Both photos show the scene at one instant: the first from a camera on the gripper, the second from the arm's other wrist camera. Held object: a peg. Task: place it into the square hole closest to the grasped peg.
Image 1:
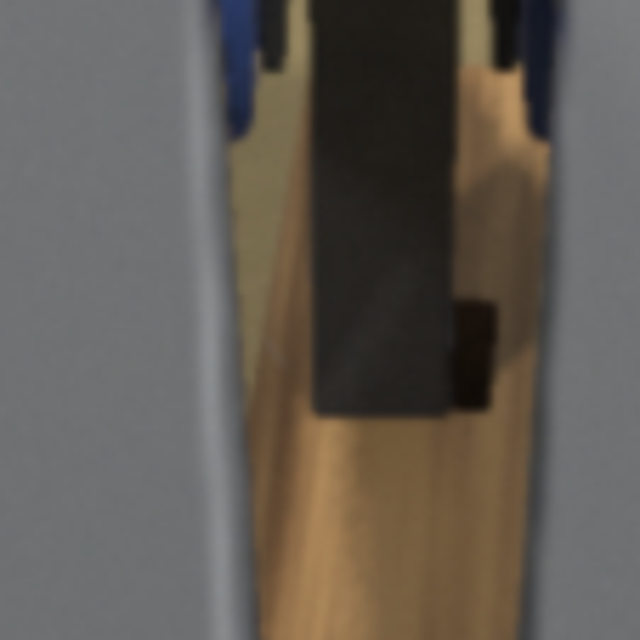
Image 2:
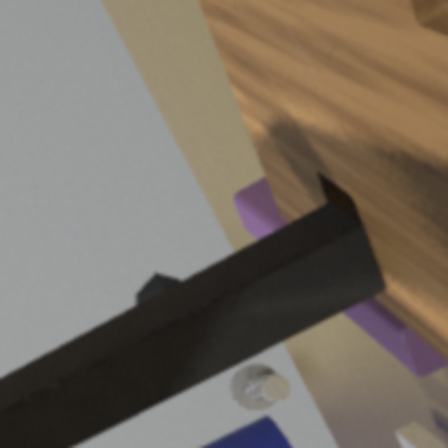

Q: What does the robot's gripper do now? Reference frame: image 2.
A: Twist the peg 5° clockwise, as seen from its rear end. Shift the peg 3.0 mm up in the image. Then guide it straight in.
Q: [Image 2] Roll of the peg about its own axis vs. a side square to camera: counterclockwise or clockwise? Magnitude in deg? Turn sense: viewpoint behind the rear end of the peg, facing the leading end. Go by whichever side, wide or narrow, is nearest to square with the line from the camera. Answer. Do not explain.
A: clockwise, 28°
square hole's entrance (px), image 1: (426, 350)
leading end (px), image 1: (380, 364)
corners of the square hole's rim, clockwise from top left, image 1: (363, 289), (500, 300), (492, 415), (348, 403)
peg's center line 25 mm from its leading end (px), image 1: (383, 56)
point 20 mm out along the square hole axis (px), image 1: (429, 109)
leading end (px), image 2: (357, 244)
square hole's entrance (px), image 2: (345, 217)
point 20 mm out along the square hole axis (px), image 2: (161, 316)
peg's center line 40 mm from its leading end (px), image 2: (3, 428)
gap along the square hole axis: 0.2 mm
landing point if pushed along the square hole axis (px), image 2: (359, 243)
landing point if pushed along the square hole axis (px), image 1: (380, 366)
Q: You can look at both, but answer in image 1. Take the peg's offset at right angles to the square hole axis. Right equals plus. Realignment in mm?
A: 2.7 mm
